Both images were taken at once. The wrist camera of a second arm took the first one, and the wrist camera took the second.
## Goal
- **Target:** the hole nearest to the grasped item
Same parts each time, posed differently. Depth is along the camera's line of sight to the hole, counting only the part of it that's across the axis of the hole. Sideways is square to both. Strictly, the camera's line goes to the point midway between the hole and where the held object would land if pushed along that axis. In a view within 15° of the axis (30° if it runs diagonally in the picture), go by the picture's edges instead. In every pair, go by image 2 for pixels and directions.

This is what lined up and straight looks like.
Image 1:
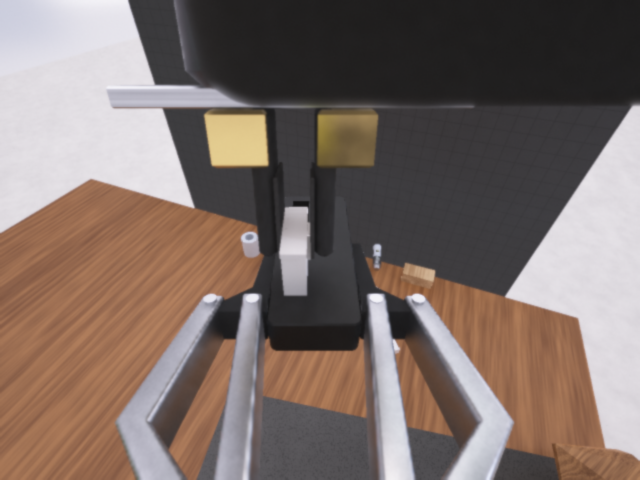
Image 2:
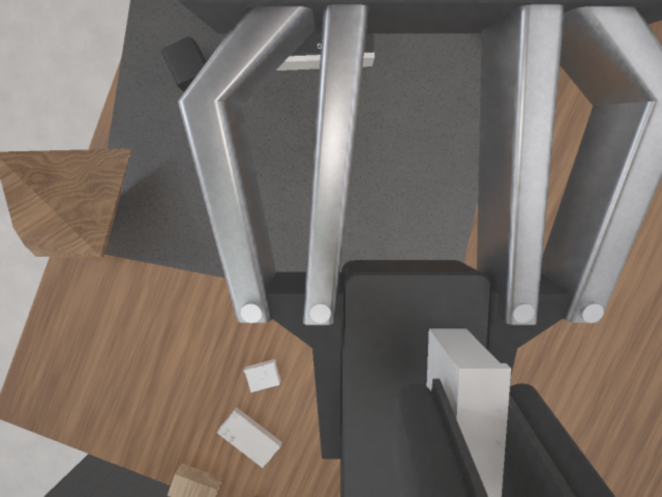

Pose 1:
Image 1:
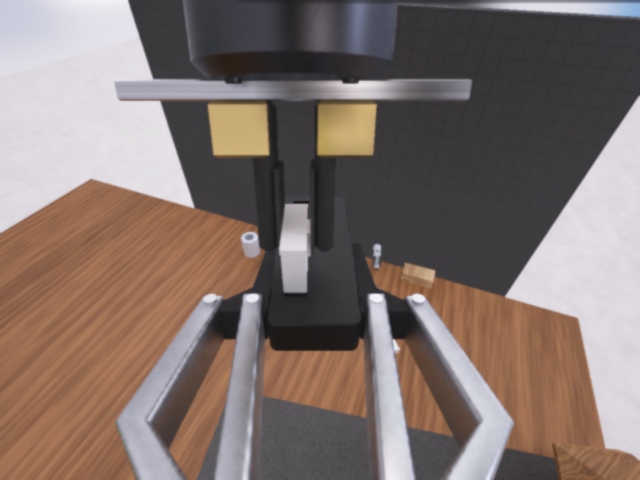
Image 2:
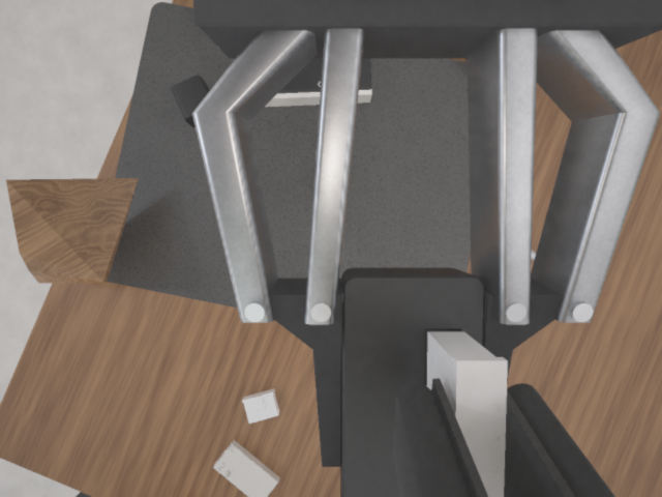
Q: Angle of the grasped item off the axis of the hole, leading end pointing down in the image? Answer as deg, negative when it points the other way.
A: 0
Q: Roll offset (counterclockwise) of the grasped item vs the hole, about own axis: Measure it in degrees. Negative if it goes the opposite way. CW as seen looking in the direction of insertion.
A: 0
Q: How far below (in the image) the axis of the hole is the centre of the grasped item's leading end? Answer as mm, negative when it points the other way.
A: 0
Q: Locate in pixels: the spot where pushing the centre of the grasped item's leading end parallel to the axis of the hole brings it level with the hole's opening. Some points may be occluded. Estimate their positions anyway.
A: (442, 384)
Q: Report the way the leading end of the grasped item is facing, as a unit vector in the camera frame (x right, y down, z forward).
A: [0.00, -0.06, 1.00]
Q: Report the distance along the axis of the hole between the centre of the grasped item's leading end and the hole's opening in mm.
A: 2 mm

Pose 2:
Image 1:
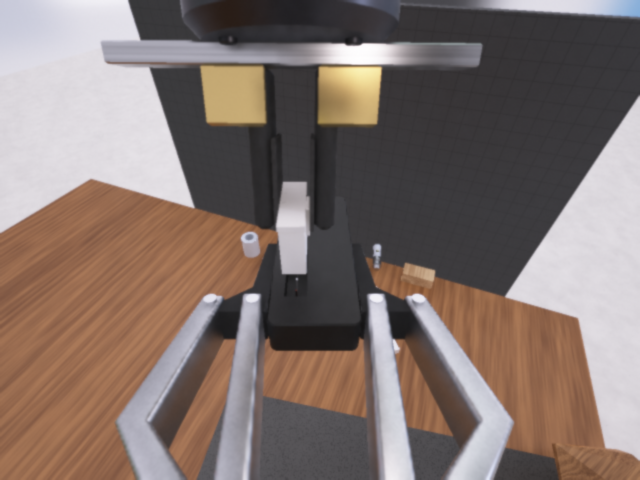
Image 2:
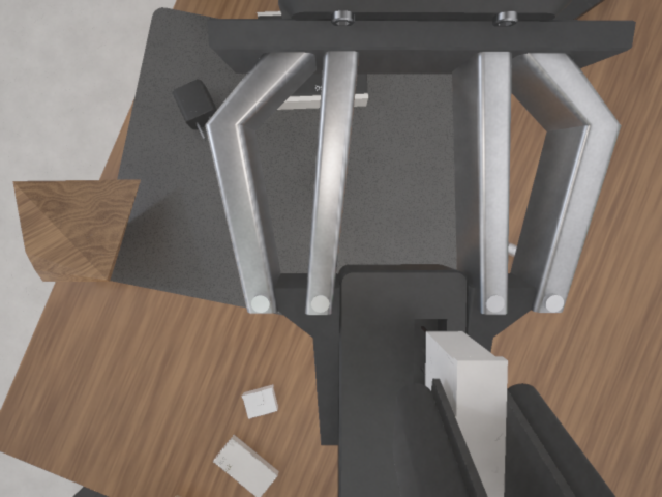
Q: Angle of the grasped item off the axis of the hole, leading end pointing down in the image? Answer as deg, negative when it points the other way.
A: 0
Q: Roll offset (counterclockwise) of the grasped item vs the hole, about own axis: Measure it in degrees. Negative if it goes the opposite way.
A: 0
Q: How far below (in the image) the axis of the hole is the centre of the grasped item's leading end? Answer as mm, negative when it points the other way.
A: 0
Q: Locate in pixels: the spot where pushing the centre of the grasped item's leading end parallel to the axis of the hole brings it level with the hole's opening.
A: (430, 369)
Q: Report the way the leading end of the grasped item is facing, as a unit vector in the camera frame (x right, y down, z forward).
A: [-0.02, -0.06, 1.00]
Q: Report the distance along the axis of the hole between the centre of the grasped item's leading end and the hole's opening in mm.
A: 12 mm

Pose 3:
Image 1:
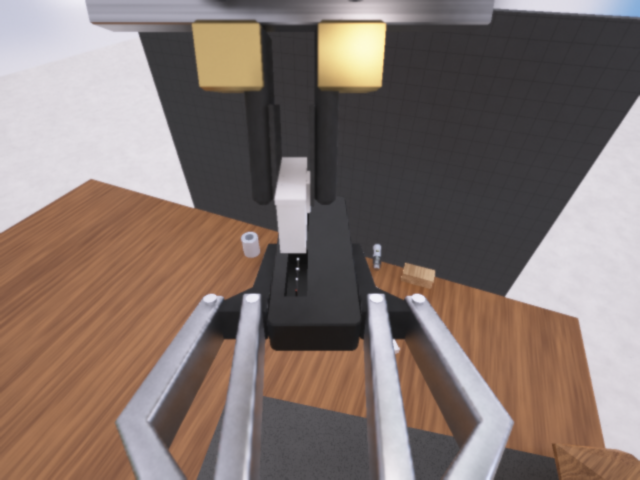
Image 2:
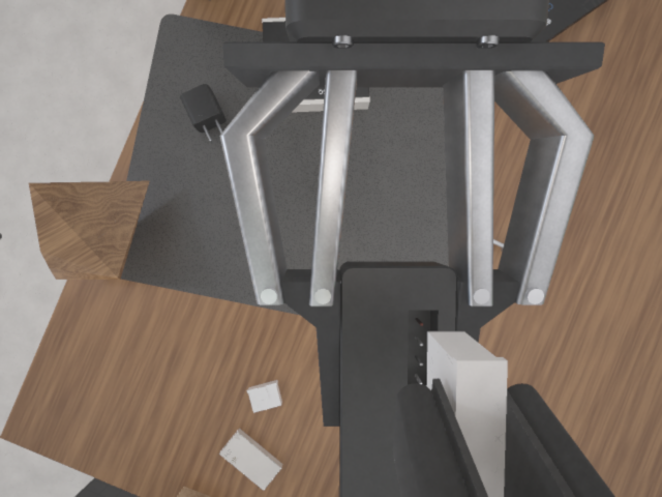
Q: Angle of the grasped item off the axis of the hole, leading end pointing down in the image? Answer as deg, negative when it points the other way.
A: 0
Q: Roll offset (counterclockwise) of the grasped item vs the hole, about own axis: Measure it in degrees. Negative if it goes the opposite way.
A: 0
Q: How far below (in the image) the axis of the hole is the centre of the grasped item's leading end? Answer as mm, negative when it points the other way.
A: 0
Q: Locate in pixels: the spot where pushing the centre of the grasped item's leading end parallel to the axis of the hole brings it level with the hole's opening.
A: (422, 356)
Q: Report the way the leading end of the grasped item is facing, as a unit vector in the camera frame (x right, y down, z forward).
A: [0.00, -0.06, 1.00]
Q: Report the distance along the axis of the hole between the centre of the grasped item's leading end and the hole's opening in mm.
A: 22 mm

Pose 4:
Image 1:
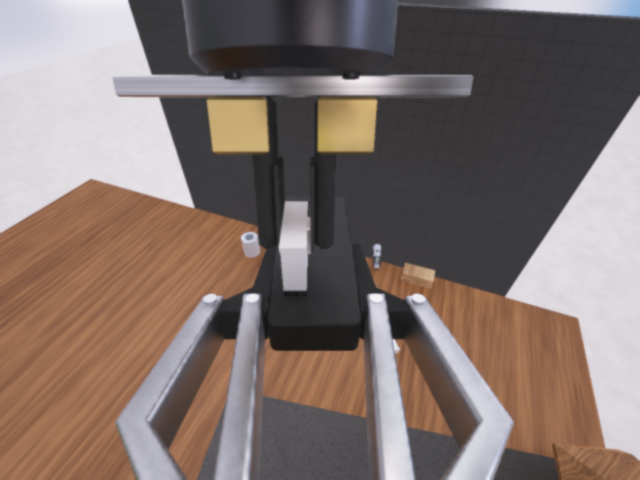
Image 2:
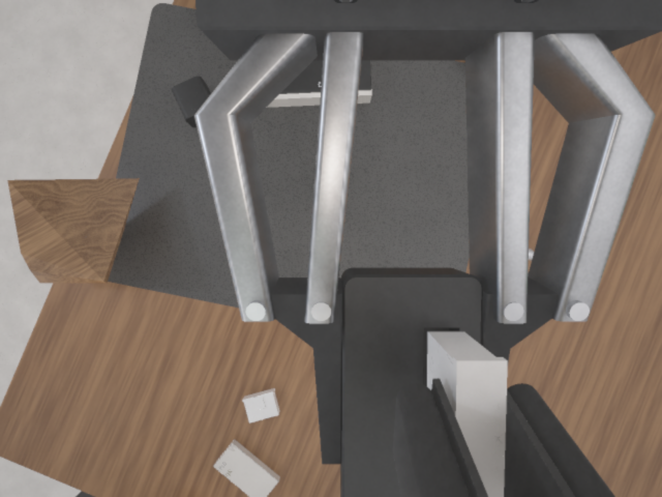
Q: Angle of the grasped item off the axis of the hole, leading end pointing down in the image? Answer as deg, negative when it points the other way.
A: 0
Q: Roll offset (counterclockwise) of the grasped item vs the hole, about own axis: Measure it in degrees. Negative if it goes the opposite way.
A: 0
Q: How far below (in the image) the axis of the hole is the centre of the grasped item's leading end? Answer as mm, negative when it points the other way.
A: 0
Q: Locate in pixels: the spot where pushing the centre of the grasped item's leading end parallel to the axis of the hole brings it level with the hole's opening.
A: (440, 382)
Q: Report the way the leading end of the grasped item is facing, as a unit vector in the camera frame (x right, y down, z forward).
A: [0.00, -0.06, 1.00]
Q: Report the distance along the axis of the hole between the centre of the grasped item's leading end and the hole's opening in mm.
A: 3 mm
